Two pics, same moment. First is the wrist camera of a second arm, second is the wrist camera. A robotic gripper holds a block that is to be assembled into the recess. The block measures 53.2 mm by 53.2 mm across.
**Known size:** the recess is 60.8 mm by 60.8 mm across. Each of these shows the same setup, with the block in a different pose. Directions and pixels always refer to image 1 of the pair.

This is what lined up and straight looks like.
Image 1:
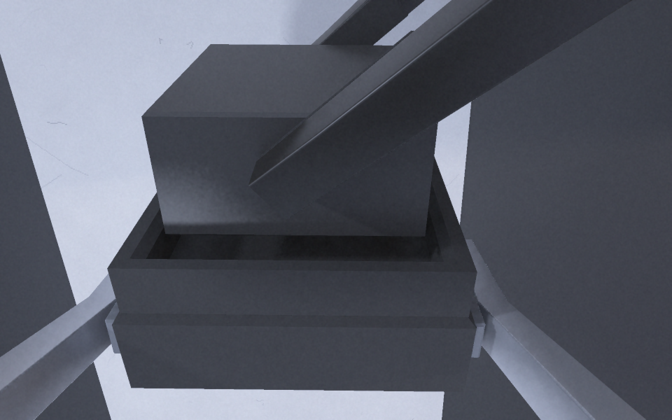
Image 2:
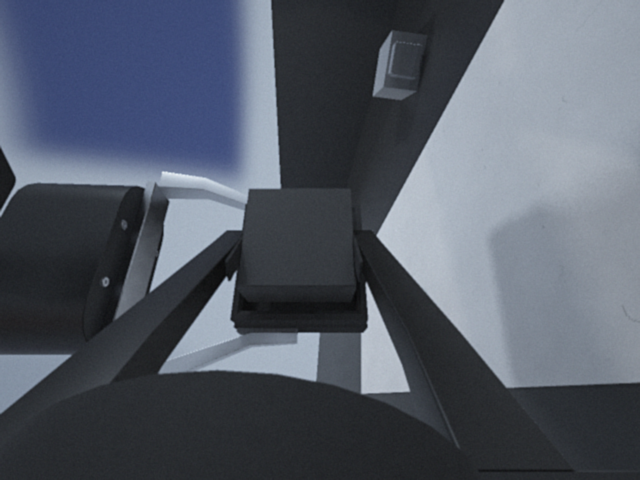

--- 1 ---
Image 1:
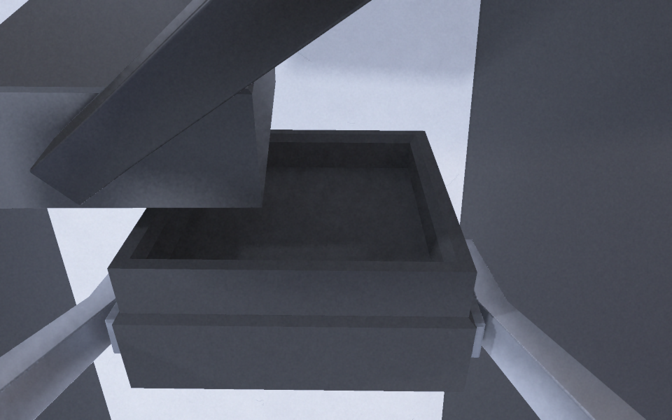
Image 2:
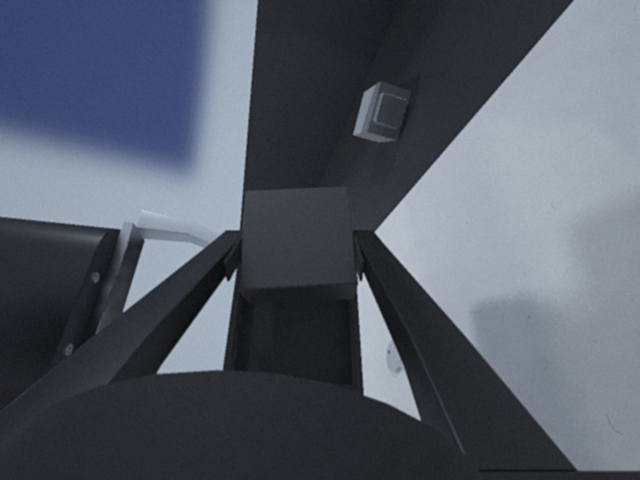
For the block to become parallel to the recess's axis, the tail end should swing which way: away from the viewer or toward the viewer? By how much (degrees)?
11 degrees away
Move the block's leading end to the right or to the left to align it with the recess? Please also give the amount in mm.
33.6 mm right
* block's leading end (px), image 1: (158, 136)
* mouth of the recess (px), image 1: (303, 183)

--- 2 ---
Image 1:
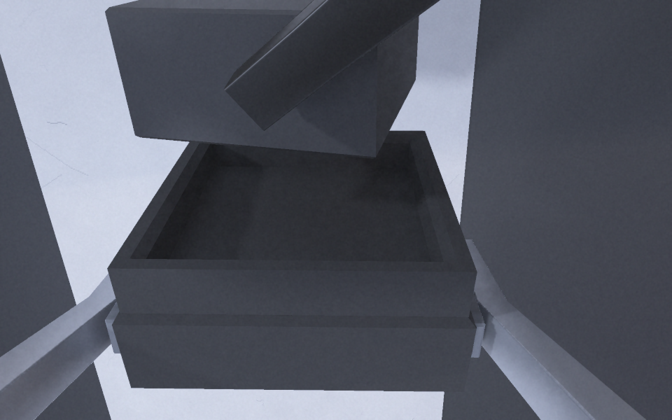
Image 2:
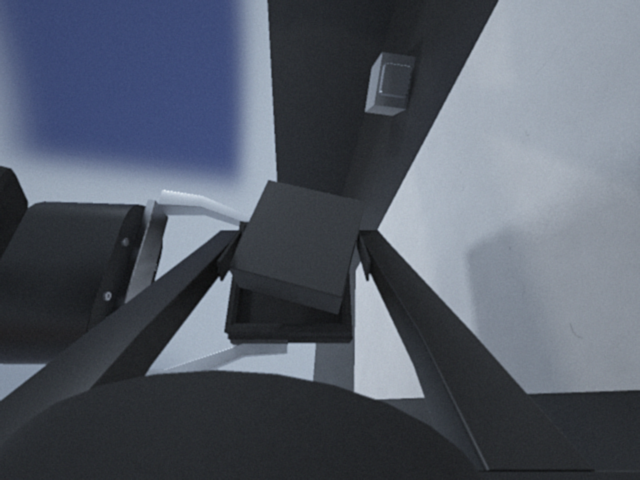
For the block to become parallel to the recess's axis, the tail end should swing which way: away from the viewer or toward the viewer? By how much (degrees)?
1 degree toward
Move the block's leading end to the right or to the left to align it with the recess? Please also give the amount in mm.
2.0 mm right
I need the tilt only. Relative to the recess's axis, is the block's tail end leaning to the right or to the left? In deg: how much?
2 degrees left
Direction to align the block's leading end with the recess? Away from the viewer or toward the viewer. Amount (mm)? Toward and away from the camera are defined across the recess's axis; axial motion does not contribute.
8.0 mm toward
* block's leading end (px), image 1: (292, 106)
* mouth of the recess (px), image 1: (303, 183)

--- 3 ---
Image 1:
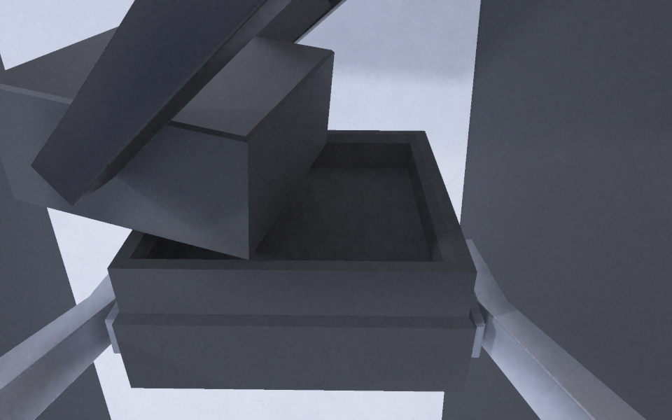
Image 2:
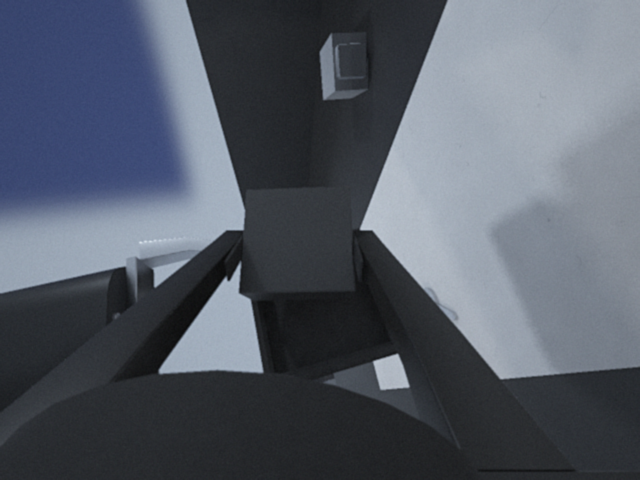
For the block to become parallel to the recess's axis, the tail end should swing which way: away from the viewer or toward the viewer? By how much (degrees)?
5 degrees away
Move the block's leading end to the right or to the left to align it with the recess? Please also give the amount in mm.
27.0 mm right
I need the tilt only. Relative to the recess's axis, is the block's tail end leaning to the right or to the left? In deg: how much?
4 degrees right
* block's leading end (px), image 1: (191, 169)
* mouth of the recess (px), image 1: (303, 183)

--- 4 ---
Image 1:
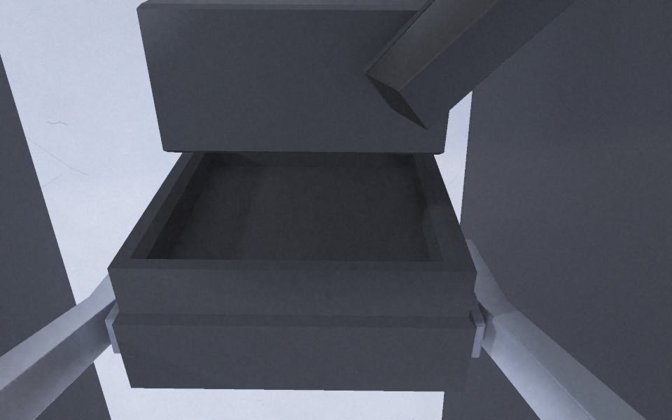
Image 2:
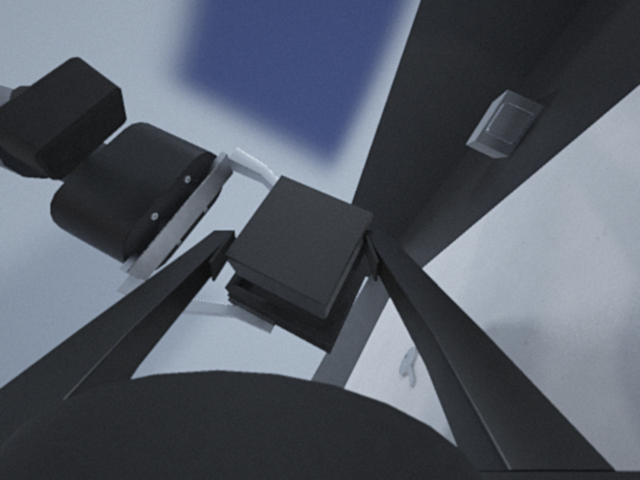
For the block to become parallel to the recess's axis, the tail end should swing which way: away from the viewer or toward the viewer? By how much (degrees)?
0 degrees
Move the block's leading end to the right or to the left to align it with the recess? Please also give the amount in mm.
2.2 mm left
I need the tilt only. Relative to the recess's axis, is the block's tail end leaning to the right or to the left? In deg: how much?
0 degrees
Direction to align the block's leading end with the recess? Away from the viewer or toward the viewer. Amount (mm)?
1.4 mm toward
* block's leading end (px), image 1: (310, 107)
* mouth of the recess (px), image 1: (303, 183)
